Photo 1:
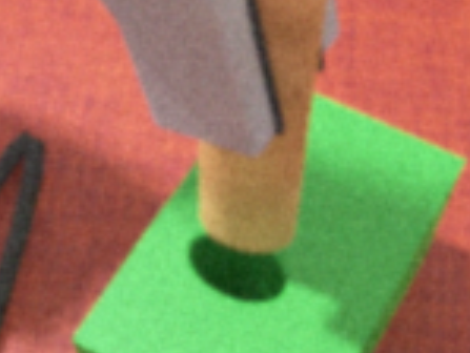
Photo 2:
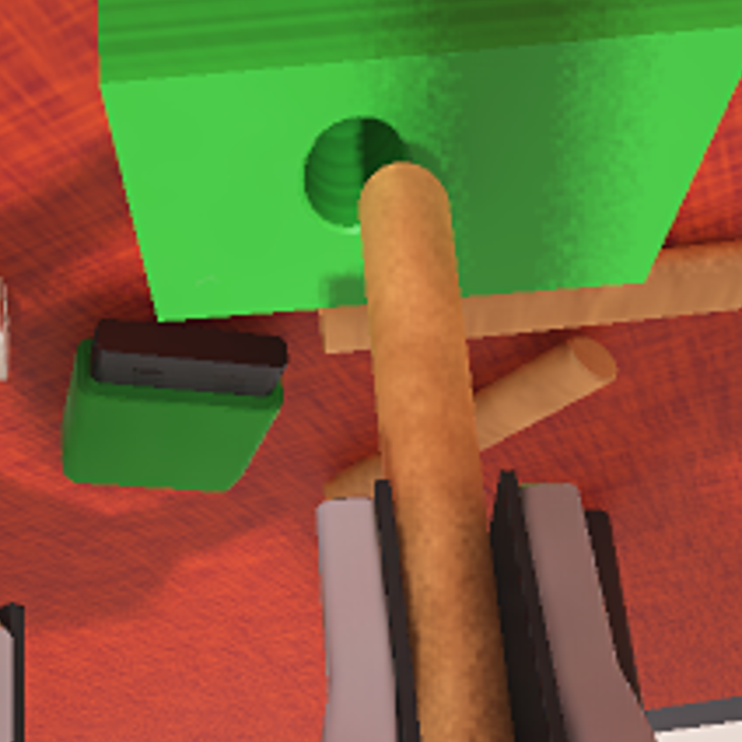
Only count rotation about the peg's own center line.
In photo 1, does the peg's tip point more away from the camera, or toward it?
Away
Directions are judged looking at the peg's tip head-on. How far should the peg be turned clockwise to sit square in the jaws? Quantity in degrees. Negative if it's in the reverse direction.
-12.3
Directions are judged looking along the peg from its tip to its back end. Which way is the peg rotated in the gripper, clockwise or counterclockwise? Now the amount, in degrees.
12.3 deg clockwise
